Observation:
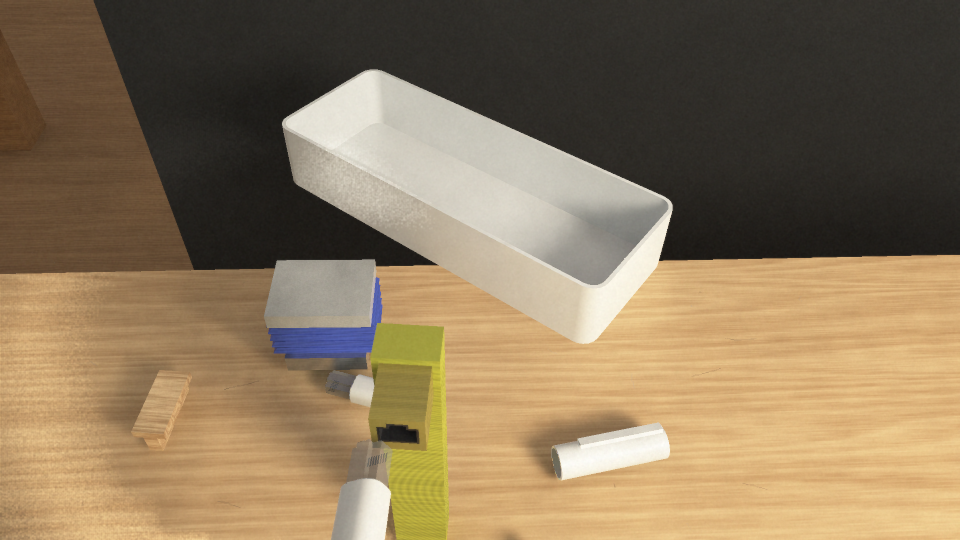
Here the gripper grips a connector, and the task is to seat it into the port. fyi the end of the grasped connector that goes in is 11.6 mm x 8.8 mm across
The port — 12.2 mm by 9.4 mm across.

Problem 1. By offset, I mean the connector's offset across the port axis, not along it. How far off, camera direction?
6.3 mm too far from the camera.
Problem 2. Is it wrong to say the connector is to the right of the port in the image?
Yes
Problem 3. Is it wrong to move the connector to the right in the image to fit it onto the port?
No
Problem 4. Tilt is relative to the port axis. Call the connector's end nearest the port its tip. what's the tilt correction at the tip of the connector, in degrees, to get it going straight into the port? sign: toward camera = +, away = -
+3°
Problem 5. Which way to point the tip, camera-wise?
Toward the camera.
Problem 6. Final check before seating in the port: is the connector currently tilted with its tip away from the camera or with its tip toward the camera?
It is tilted with its tip 3° away from the camera.
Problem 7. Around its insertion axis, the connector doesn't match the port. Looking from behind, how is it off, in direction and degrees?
Counter-clockwise by 29°
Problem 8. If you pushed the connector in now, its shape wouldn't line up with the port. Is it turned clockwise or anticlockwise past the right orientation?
It's turned anticlockwise past it.
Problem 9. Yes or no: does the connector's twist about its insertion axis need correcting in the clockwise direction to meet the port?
Yes
